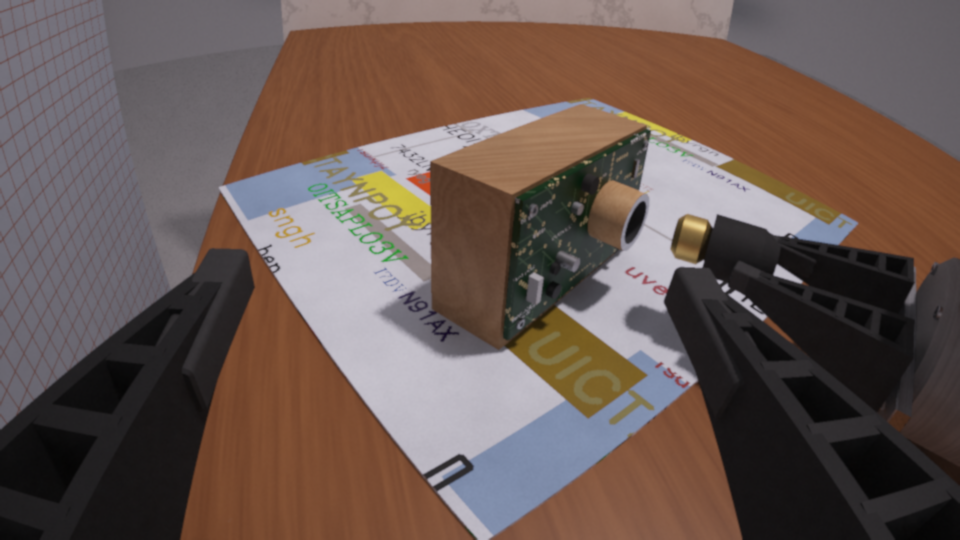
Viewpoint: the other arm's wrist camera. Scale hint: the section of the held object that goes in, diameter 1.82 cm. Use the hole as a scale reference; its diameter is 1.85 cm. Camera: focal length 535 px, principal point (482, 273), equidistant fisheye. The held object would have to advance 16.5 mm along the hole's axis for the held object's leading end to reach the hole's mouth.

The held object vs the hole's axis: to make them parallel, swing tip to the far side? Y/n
Yes
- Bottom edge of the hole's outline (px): (626, 243)
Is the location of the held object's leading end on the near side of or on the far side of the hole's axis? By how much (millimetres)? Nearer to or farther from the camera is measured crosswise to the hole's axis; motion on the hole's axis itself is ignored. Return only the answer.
Far side, 0.3 mm
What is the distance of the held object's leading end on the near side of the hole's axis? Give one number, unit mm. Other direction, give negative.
-0.3
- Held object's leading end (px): (674, 234)
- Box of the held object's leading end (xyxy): [670, 218, 678, 249]
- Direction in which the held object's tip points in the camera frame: [-0.88, -0.29, 0.38]
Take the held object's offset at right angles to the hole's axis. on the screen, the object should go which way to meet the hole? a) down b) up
a
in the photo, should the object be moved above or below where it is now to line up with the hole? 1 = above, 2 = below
2
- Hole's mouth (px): (635, 222)
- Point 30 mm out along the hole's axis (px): (703, 252)
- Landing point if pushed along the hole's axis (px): (637, 218)
